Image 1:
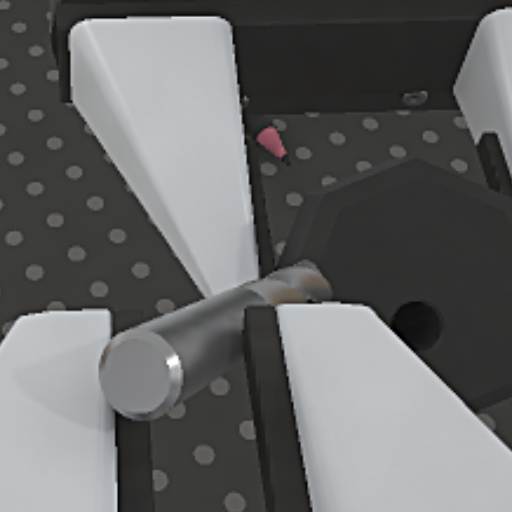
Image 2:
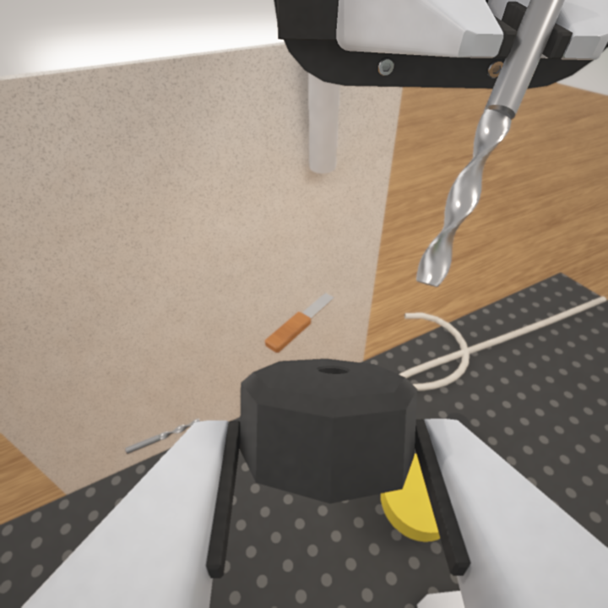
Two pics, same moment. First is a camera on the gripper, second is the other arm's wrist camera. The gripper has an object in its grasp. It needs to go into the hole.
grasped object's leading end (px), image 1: (313, 282)
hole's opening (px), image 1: (417, 326)
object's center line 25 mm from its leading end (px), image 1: (267, 307)
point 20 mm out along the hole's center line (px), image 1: (464, 348)
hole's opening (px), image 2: (333, 369)
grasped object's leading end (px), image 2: (426, 283)
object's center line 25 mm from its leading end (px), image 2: (477, 164)
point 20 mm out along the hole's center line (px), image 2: (336, 279)
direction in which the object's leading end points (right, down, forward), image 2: [-0.38, 0.92, 0.06]
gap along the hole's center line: 19.6 mm
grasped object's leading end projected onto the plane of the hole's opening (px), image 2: (422, 381)
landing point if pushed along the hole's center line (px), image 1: (287, 270)
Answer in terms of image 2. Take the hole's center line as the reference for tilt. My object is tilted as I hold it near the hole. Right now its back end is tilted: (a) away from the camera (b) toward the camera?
a
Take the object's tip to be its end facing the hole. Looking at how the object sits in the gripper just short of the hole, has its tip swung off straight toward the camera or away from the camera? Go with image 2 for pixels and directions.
Its tip has swung 4.7° toward the camera.
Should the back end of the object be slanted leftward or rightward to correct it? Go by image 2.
It should be slanted leftward.
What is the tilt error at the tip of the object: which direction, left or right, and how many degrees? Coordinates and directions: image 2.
Left, 20.2°
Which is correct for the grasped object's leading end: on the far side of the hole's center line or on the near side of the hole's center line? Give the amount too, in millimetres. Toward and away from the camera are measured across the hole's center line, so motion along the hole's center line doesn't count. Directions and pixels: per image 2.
4.2 mm to the near side
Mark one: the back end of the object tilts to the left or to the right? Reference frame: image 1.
left
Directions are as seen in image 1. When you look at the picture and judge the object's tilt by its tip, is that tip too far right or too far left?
The tip is too far right.
